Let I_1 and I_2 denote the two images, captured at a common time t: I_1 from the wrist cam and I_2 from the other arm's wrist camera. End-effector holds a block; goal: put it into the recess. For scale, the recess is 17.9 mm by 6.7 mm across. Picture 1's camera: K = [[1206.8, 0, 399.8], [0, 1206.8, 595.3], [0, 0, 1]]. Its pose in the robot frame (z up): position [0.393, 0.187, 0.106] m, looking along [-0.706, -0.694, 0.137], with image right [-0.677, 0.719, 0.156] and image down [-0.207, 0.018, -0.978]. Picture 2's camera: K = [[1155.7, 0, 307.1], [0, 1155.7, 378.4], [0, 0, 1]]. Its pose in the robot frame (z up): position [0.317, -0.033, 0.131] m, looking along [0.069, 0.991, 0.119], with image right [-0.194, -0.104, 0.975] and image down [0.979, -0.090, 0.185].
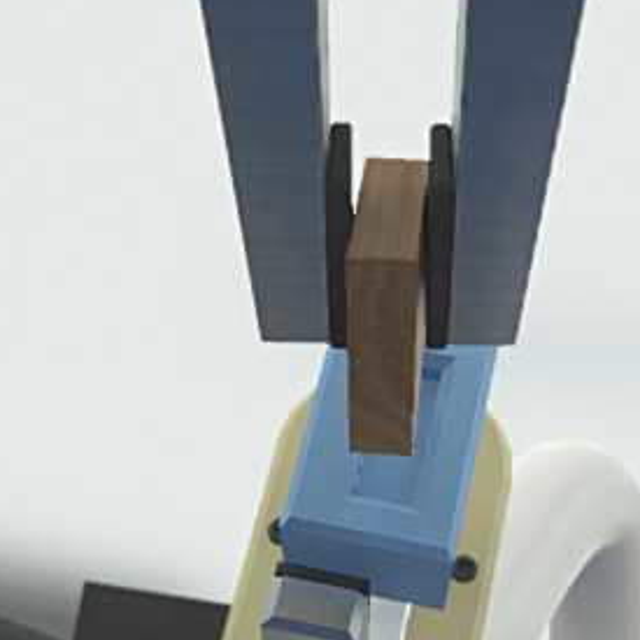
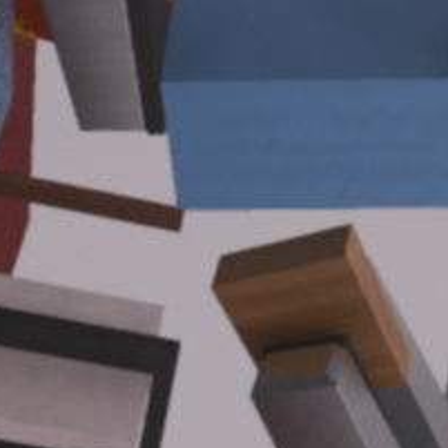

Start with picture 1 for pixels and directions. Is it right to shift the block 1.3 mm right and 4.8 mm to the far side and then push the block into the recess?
Not yet. Swing the block's tail end 2° right and 22° to the near side, pivoting on its leading end. Roll it 7° clockwise, as seen from its tail end. Then make that move, and slide it straight in.
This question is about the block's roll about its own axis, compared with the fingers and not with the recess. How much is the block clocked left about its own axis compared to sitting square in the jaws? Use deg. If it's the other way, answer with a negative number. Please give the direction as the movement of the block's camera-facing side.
4
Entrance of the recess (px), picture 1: [398, 425]
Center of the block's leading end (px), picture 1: [388, 400]
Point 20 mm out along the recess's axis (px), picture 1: [406, 324]
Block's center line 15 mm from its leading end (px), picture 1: [389, 269]
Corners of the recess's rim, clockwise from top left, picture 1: [385, 353], [443, 364], [412, 501], [352, 489]
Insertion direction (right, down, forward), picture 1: [-0.04, 0.36, 0.93]
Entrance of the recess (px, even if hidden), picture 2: [321, 154]
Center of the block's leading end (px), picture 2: [280, 254]
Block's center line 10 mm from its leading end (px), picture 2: [312, 316]
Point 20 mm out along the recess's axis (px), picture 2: [323, 290]
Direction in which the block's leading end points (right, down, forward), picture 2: [-0.38, -0.69, -0.62]
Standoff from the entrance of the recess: 13.7 mm
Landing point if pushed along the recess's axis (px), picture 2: [275, 158]
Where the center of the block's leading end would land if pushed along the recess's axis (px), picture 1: [384, 463]
